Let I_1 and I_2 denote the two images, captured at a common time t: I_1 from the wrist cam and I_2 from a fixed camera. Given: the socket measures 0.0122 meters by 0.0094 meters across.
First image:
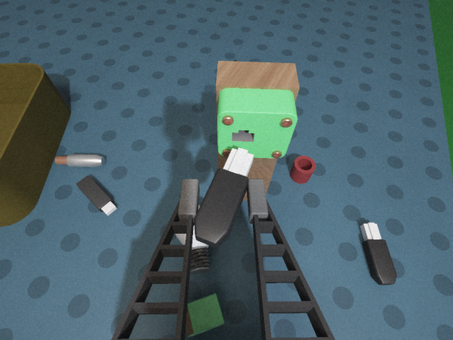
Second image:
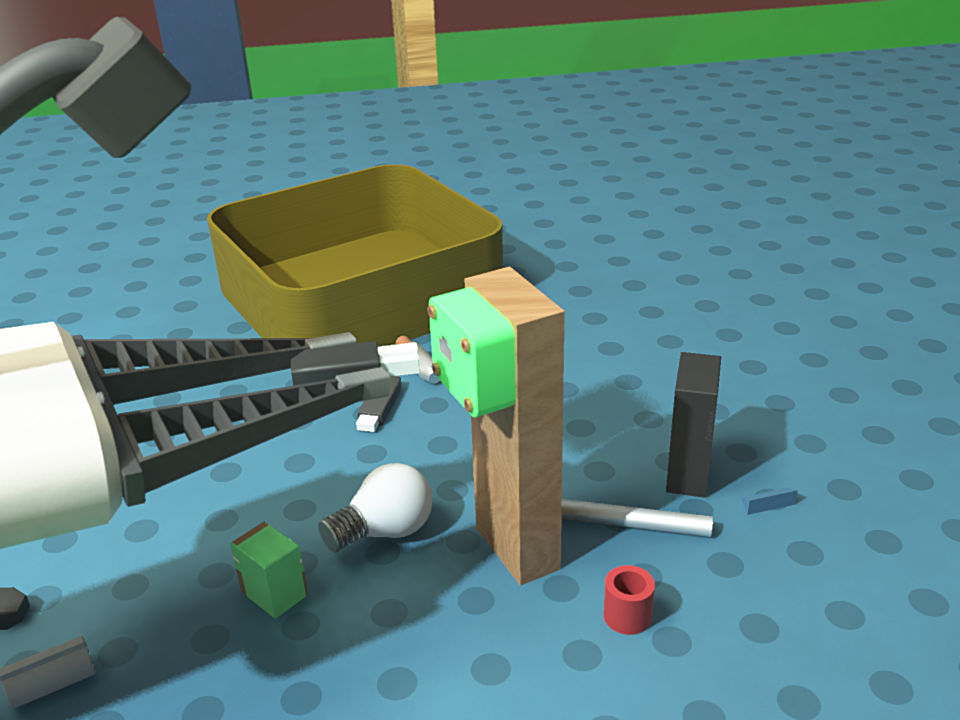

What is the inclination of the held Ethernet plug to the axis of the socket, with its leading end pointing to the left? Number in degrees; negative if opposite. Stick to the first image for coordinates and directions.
-19
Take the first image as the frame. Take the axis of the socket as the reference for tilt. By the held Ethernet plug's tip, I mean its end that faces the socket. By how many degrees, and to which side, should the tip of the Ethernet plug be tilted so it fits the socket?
19° to the left
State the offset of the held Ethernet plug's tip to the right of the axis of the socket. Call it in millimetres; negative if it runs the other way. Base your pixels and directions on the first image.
0
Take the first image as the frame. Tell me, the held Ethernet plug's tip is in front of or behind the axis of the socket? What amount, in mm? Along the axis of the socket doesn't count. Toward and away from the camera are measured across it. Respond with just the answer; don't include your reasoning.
0 mm
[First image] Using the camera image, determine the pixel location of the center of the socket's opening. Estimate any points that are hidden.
(243, 137)
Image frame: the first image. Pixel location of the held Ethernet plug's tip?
(242, 154)
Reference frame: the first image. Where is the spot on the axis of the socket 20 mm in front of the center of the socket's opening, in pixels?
(242, 167)
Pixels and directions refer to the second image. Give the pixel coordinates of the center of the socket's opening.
(445, 349)
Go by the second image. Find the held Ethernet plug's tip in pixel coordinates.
(417, 358)
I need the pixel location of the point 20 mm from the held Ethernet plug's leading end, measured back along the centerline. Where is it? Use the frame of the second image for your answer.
(367, 363)
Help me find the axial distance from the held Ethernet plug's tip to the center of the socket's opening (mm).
12
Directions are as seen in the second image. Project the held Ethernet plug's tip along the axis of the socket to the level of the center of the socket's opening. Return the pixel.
(445, 349)
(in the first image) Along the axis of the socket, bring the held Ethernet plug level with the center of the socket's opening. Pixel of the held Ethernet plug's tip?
(242, 137)
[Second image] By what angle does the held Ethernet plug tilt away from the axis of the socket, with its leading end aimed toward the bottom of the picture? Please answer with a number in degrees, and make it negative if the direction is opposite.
+10
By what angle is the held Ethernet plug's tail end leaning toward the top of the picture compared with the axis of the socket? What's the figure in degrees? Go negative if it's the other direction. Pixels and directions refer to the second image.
+10
